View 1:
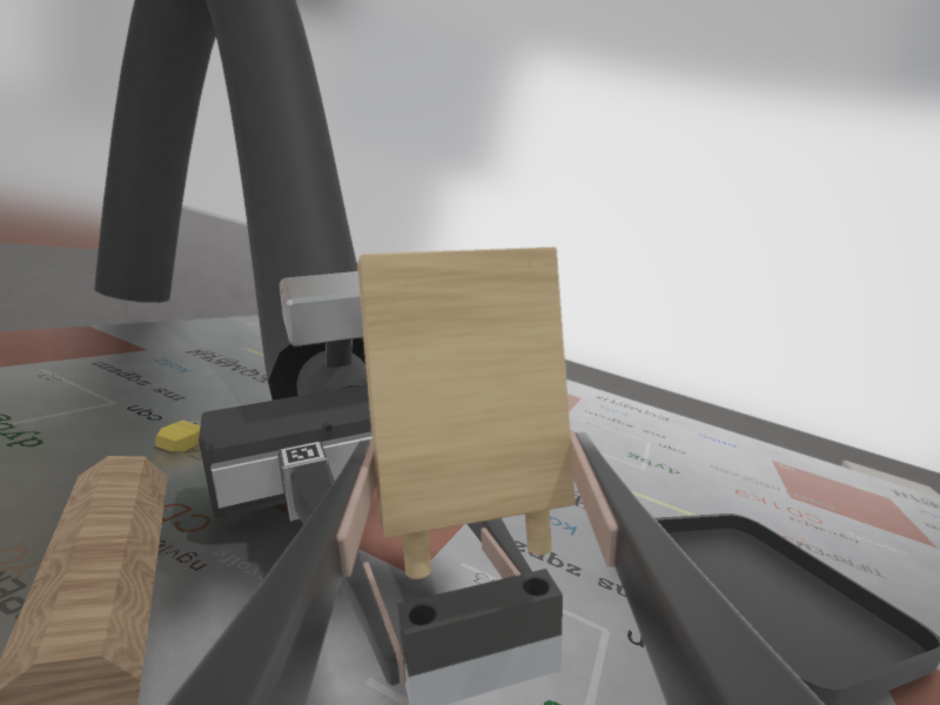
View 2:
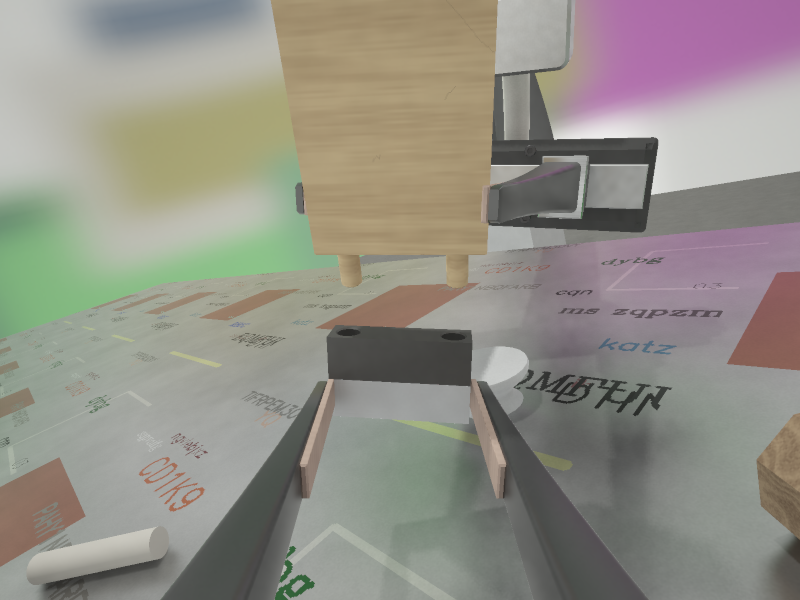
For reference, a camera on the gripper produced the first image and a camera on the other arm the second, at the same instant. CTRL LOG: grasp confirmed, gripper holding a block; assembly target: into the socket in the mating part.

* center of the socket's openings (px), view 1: (480, 599)
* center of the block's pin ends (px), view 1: (481, 562)
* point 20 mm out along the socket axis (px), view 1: (478, 529)
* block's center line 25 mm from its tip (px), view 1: (472, 455)
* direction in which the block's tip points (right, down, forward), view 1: [0.08, 1.00, 0.04]
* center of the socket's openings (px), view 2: (400, 333)
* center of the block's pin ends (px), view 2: (403, 283)
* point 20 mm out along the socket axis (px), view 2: (400, 262)
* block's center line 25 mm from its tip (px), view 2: (398, 195)
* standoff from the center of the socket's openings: 13.4 mm
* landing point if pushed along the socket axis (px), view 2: (403, 329)
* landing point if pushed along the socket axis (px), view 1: (482, 609)

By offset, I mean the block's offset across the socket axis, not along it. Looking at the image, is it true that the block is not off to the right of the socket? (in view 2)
No

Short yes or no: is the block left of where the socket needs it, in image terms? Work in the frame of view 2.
No

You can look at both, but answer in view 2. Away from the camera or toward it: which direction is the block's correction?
Toward the camera.

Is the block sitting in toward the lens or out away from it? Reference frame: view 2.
out

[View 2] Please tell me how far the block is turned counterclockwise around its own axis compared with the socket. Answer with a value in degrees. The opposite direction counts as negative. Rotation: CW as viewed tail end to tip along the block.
-1

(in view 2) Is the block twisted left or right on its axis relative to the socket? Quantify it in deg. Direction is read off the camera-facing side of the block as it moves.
1° left

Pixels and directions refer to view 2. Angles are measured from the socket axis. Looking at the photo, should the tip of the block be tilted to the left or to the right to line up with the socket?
To the left.

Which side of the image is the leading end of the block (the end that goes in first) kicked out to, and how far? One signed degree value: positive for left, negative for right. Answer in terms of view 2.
-3°

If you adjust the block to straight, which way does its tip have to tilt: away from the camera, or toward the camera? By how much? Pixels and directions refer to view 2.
Toward the camera, 15 degrees

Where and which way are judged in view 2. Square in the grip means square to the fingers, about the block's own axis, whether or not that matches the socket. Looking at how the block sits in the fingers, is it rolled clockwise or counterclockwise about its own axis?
counterclockwise

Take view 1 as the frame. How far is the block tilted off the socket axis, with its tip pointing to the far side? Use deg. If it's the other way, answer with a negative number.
-15

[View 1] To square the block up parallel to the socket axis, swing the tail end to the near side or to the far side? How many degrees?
15° to the near side
